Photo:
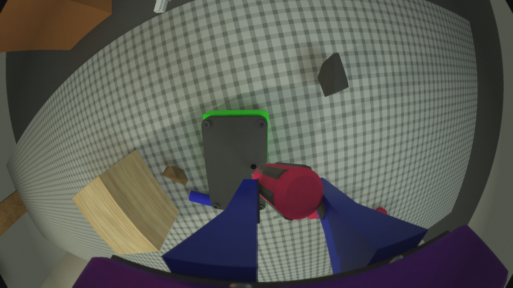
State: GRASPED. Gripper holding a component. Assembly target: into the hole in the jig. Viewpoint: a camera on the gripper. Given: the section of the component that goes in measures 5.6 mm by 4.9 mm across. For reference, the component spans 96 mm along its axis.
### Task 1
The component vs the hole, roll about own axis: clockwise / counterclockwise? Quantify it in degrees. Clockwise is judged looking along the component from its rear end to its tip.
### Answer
Unclear from this view: probably between 14° clockwise and 29° counterclockwise. I'd look again from closer, or from another side.

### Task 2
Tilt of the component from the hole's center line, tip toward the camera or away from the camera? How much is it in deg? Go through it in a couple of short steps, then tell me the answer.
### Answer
Tip at [254, 173]
50 mm back along its center line: [270, 181]
If it were straight, that would be at [253, 209]
The difference has a component of 24.4 px toward the camera
At about 1.26 px/mm, that's 24.4 / 1.26 = 19.4 mm
Its rear end leans asin(19.4 / 50) = 23° that way, so its tip points away from the camera
Final answer: Away, 23°

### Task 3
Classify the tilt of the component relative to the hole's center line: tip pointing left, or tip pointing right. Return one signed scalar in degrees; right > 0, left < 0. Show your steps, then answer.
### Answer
Tip at [254, 173]
50 mm back along its center line: [270, 181]
If it were straight, that would be at [253, 209]
The difference has a component of 15.8 px right
At about 1.57 px/mm, that's 15.8 / 1.57 = 10.1 mm
Its rear end leans asin(10.1 / 50) = 12° that way, so its tip points left
Final answer: -12

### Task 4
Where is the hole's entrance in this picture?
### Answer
[253, 167]

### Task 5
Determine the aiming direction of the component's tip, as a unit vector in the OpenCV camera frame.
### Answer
[-0.21, 0.07, 0.97]

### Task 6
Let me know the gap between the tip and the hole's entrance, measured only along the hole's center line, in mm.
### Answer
8.0 mm

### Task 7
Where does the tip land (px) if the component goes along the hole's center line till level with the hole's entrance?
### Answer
[254, 169]

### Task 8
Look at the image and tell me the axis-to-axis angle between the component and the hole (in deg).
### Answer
26°
